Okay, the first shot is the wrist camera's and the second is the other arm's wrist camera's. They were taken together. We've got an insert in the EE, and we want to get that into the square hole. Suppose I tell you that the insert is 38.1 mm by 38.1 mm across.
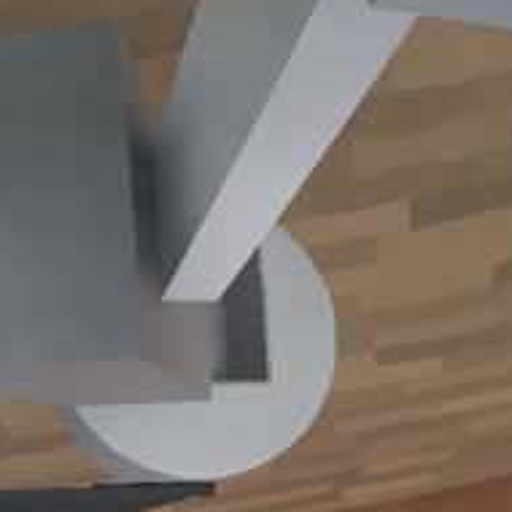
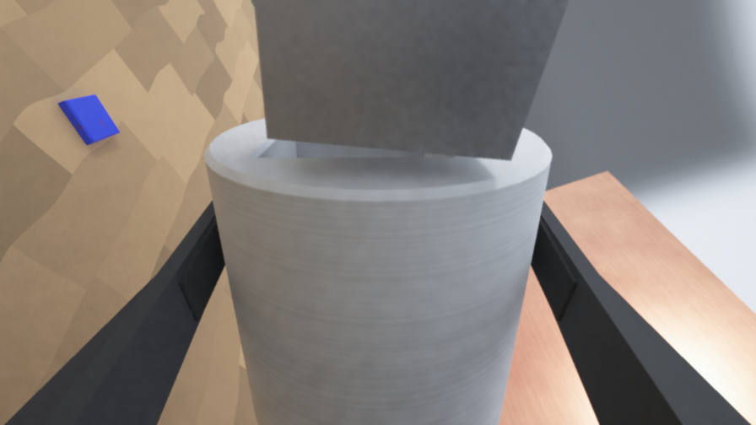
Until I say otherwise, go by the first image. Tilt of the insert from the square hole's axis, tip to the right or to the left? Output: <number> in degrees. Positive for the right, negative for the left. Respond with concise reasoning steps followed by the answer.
Tip at (136, 330)
50 mm back along its center line: (103, 304)
If it were straight, that would be at (158, 279)
The difference has a component of 56.2 px to the left
At about 4.8 px/mm, that's 56.2 / 4.8 = 11.7 mm
Its tail end leans asin(11.7 / 50) = 14° that way, so its tip points to the right
Final answer: 14
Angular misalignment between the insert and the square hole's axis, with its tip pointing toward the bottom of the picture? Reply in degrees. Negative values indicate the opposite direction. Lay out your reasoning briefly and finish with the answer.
Tip at (136, 330)
50 mm back along its center line: (103, 304)
If it were straight, that would be at (158, 279)
The difference has a component of 22.5 px toward the bottom of the picture
At about 4.69 px/mm, that's 22.5 / 4.69 = 4.8 mm
Its tail end leans asin(4.8 / 50) = 6° that way, so its tip points toward the top of the picture
Final answer: -6
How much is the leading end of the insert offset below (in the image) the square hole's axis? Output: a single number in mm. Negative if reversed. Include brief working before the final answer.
Tip at (136, 330), square hole at (195, 310)
Gap along the axis ≈ 10.3 mm
Pushed straight in, it lands at (132, 338)
Its miss has a component of 27.4 px toward the bottom of the picture
Scale that way ≈ 3.57 px/mm
Offset = 27.4 / 3.57 = 7.7 mm
Final answer: 7.7
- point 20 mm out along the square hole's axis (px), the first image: (208, 292)
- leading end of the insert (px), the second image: (389, 102)
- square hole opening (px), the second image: (356, 133)
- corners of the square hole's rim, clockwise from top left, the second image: (253, 156), (293, 118), (426, 118), (448, 156)
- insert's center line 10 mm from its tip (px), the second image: (395, 48)
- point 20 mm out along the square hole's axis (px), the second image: (354, 46)
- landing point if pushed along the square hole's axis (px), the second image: (388, 153)
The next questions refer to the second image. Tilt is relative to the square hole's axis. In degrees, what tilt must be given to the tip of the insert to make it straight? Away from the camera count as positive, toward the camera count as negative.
-14°
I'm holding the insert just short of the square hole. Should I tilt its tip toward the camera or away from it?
Toward the camera.
